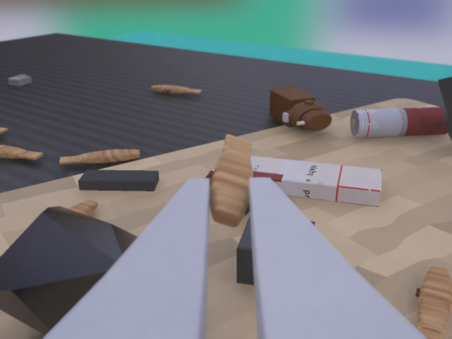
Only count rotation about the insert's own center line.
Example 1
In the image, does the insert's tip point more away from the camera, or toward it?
away
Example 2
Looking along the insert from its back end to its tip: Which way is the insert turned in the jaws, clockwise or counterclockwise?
clockwise
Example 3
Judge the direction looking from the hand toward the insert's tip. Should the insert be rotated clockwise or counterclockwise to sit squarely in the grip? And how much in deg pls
19° counterclockwise
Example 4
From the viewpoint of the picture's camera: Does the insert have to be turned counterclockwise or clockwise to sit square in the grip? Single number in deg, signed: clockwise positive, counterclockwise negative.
-19
